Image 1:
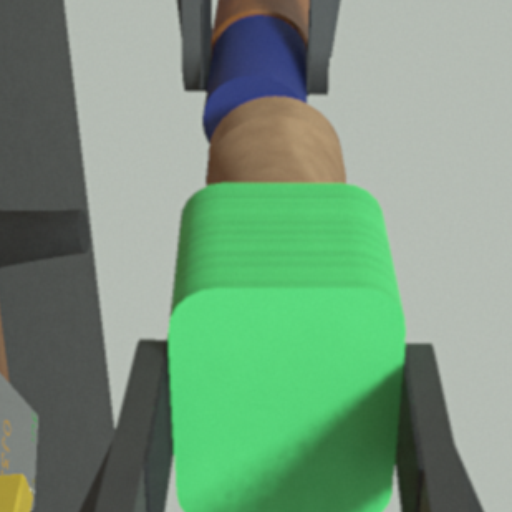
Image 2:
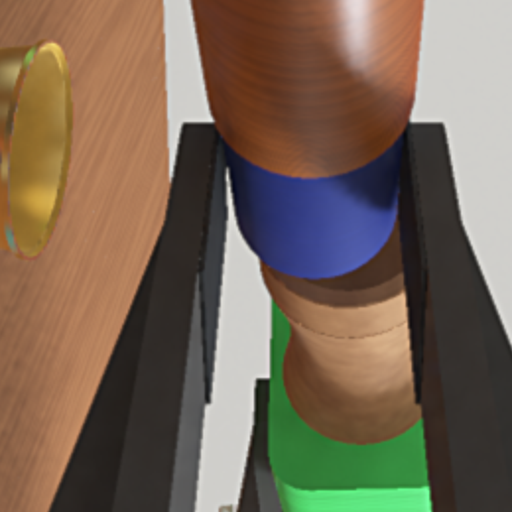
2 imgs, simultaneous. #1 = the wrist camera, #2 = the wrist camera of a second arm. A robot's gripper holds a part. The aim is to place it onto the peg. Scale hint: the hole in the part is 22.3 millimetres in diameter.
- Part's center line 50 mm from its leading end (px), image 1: [280, 290]

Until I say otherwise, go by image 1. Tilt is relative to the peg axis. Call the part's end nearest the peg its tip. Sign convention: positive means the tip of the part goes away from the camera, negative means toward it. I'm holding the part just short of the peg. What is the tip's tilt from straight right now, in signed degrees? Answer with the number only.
4

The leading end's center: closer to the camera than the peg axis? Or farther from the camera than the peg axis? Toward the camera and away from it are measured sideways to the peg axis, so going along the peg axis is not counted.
Farther

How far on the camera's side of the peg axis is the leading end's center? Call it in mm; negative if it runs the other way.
-1.9
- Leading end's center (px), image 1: [275, 158]
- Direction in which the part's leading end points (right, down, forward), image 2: [-0.06, -0.57, -0.82]
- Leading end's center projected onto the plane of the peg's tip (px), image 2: [349, 186]
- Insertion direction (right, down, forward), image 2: [-0.02, -0.51, -0.86]
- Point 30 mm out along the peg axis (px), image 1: [248, 200]
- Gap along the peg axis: 10.5 mm

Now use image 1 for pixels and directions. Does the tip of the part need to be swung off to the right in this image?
Yes.

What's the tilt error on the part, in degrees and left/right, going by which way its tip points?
2° left
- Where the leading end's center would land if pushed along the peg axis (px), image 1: [276, 133]
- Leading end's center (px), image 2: [348, 219]
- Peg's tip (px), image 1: [254, 123]
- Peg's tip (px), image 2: [315, 201]
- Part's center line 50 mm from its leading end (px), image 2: [360, 361]
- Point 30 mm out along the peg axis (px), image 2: [318, 286]
